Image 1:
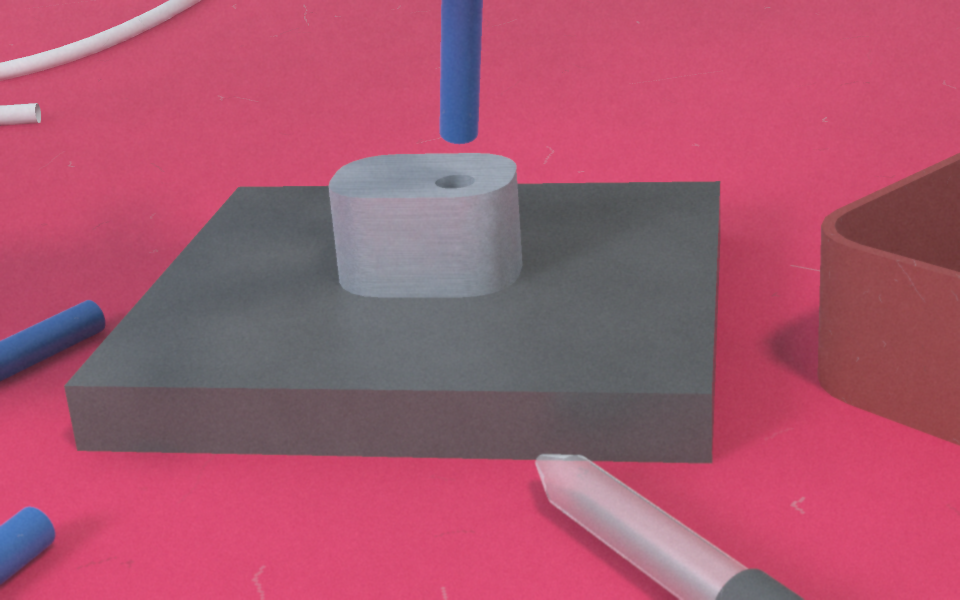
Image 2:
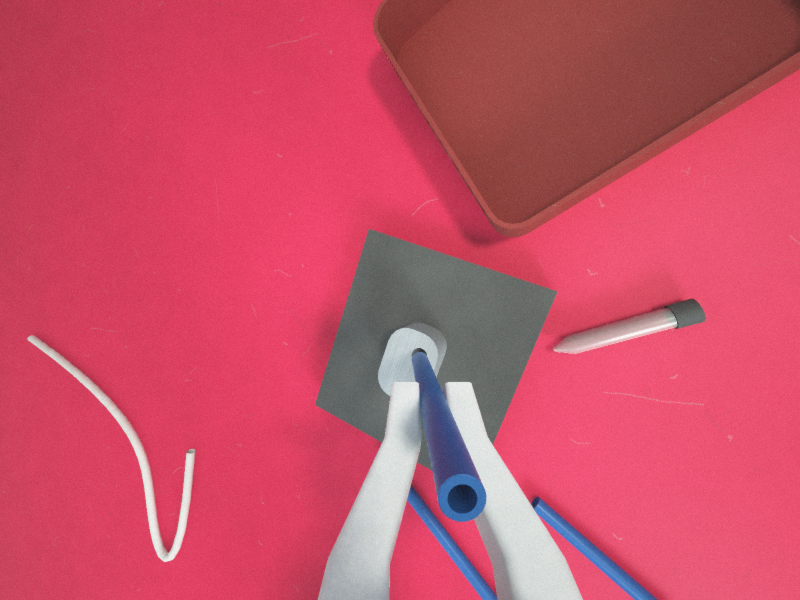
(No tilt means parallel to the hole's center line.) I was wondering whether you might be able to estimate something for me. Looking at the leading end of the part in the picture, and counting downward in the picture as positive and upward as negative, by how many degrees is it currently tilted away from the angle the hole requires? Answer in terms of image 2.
+1.8°
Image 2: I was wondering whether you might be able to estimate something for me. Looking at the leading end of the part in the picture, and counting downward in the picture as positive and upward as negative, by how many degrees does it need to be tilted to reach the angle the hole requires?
-1.8°
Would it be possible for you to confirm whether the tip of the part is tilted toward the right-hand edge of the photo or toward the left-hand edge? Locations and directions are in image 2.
It is tilted toward the left-hand edge.
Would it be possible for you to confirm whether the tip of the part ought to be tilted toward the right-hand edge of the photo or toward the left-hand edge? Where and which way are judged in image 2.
It ought to be tilted toward the right-hand edge.
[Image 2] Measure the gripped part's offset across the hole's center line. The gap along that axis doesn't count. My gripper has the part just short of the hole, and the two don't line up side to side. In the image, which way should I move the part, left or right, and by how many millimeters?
Left, 3.8 mm
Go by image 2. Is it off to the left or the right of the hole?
right
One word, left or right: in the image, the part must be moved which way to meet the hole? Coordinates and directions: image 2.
left
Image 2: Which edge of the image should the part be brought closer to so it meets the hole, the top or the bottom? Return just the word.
bottom
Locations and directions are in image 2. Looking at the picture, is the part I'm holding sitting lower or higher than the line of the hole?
higher
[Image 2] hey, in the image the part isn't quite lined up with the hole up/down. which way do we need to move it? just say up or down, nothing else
down
